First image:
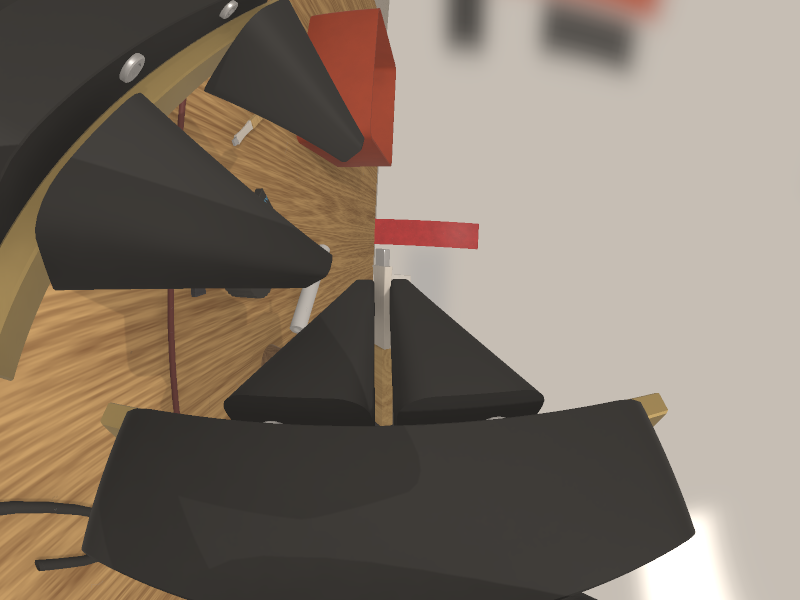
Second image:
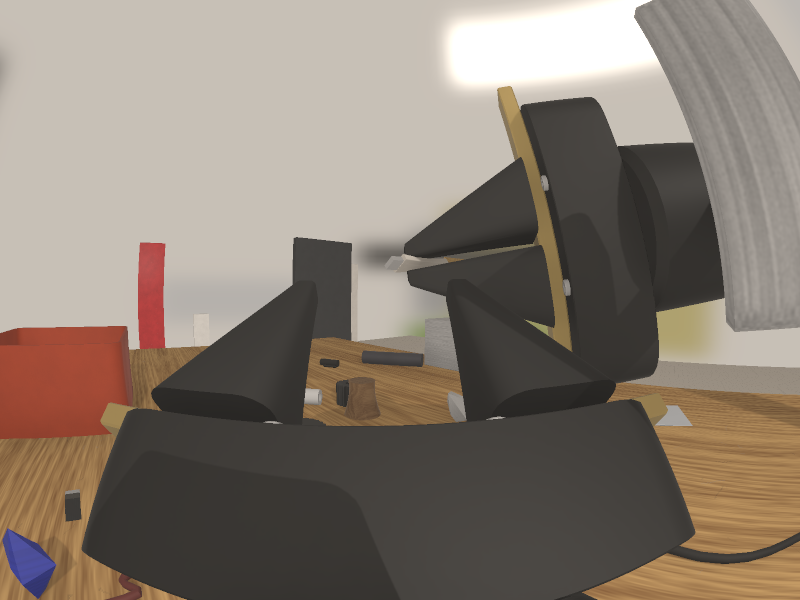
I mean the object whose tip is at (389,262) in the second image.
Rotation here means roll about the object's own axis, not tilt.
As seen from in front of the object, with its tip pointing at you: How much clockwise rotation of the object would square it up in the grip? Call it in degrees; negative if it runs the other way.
29
